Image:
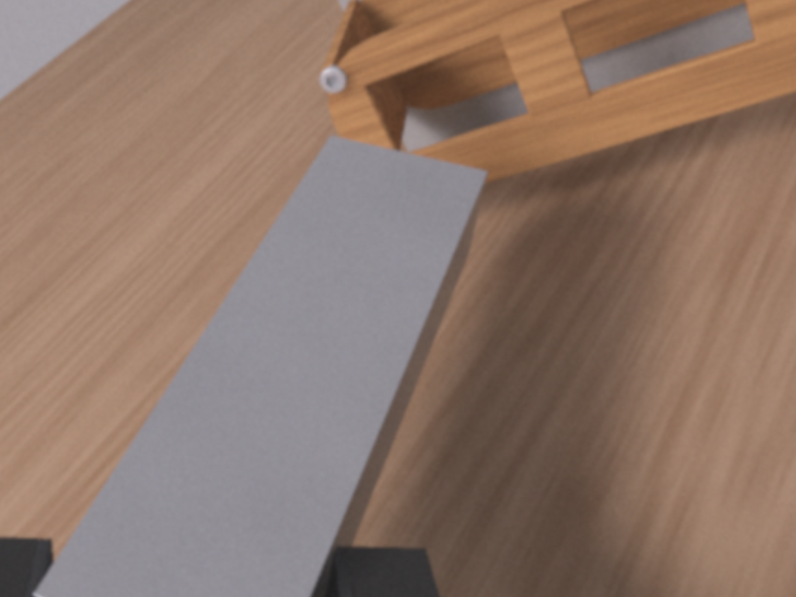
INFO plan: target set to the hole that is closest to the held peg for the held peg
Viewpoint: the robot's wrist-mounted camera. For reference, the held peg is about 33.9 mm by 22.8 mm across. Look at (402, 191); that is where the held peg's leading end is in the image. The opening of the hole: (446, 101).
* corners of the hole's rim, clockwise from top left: (366, 86), (499, 36), (530, 117), (399, 159)
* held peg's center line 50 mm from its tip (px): (322, 346)
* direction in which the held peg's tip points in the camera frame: [0.46, -0.63, 0.62]
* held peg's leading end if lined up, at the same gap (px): (436, 184)
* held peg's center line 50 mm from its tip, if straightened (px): (376, 335)
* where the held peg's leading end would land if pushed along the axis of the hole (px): (416, 108)
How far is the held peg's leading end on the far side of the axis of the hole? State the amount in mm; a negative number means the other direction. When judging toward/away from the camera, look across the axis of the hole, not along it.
2.7
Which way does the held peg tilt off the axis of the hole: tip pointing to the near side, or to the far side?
near side
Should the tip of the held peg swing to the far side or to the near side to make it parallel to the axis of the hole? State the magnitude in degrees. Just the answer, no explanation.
far side, 6.7°
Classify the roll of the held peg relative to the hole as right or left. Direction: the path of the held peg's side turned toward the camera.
right
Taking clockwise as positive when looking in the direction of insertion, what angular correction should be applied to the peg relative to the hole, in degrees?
-29.2°
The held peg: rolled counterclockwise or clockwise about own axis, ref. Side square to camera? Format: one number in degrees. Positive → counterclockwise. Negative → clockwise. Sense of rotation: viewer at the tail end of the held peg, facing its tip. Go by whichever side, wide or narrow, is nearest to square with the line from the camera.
14.6
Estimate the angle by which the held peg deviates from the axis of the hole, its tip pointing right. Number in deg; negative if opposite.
11.0
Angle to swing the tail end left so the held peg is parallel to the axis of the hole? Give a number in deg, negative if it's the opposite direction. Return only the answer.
-11.0
